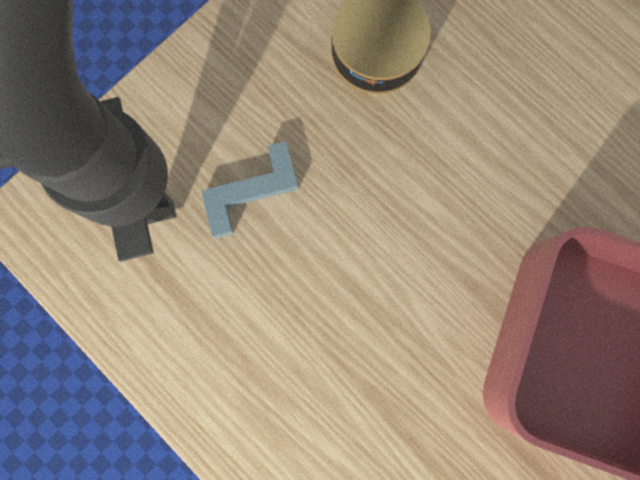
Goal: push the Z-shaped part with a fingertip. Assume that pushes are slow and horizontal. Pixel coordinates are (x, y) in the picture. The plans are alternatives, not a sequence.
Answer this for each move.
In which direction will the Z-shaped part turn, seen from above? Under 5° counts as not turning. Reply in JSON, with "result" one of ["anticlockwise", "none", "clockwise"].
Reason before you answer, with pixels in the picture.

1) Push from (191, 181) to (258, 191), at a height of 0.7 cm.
Center of mass: (250, 190)
The line of the push goes through the center of mass.
The fingertip meets that side 67° from head-on, so it slides along it, and the force ends up right of the center of mass.
That turns it counterclockwise.
Answer: {"result": "anticlockwise"}

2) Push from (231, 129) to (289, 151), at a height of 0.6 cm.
Center of mass: (250, 190)
Looking along the push, its line passes 4.5 cm left of the center of mass.
Pushing on the left turns it clockwise.
Answer: {"result": "clockwise"}

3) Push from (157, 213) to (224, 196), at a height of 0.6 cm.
Center of mass: (250, 190)
The line of the push goes through the center of mass.
That leaves almost no lever to turn it.
Answer: {"result": "none"}

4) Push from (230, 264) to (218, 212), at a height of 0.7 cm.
Center of mass: (250, 190)
Looking along the push, its line passes 3.2 cm left of the center of mass.
Pushing on the left turns it clockwise.
Answer: {"result": "clockwise"}

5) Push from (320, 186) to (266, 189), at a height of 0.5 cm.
Center of mass: (250, 190)
Looking along the push, its line passes 0.1 cm right of the center of mass.
That leaves almost no lever to turn it.
Answer: {"result": "none"}
